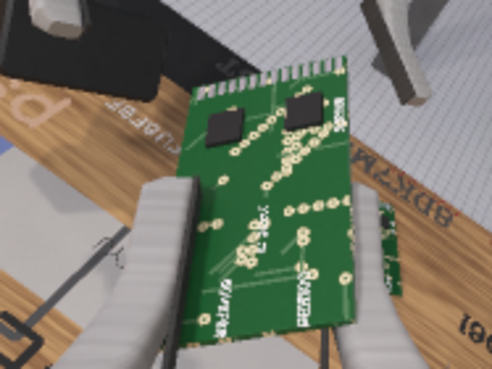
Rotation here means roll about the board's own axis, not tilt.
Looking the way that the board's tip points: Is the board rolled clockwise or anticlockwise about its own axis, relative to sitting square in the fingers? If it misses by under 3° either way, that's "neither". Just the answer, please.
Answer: Anticlockwise
